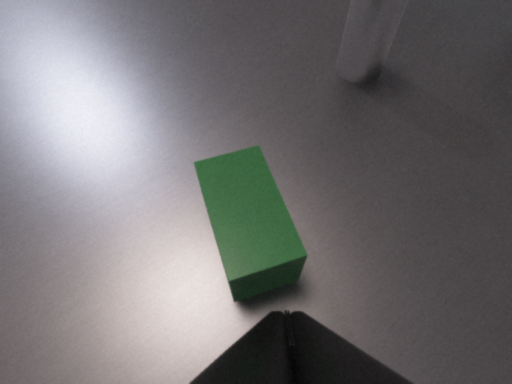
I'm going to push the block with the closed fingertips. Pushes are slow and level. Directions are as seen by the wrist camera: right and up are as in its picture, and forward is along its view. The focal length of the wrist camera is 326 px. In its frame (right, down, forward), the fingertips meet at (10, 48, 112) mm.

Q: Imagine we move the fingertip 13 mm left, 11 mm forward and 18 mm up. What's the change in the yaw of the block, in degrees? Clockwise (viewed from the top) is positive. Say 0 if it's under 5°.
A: 11
